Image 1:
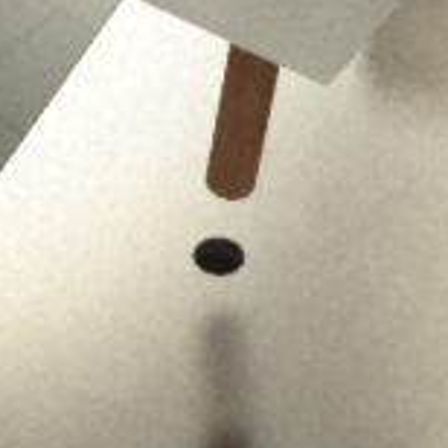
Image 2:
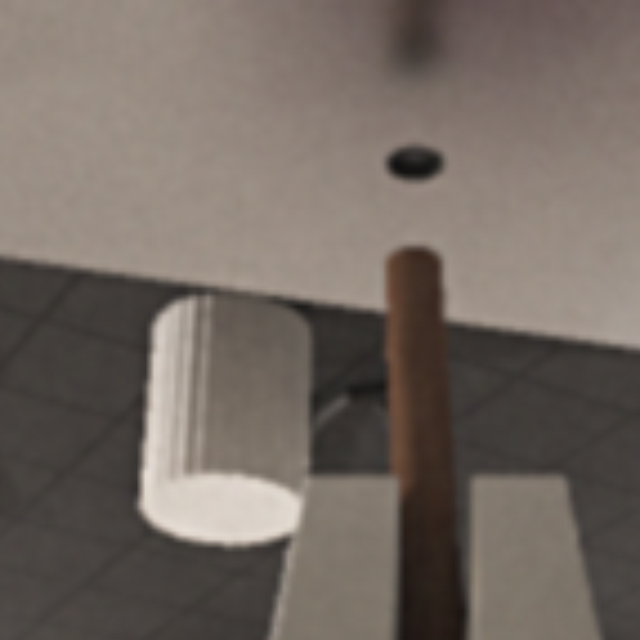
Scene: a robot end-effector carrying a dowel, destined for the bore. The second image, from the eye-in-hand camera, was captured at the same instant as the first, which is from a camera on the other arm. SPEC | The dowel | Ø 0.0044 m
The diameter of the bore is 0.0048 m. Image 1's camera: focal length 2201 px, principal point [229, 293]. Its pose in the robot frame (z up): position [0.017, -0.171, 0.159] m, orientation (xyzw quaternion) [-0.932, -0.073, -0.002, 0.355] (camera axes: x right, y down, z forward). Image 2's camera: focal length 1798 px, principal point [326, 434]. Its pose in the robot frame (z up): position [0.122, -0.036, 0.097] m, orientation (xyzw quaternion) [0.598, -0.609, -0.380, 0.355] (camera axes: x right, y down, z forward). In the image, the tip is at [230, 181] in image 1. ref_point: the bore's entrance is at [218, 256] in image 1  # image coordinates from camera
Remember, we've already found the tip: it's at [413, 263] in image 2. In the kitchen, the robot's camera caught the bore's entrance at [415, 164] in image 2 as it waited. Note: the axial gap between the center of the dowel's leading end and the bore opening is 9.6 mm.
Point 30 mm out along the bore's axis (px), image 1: [238, 2]
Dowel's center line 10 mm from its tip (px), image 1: [245, 101]
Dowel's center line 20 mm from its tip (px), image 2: [424, 490]
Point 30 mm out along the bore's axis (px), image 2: [415, 509]
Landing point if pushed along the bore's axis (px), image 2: [413, 160]
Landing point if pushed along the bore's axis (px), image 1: [224, 255]

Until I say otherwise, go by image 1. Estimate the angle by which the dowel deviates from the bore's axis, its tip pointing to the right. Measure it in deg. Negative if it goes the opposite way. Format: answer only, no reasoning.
-4.3

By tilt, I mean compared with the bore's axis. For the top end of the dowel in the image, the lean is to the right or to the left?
right
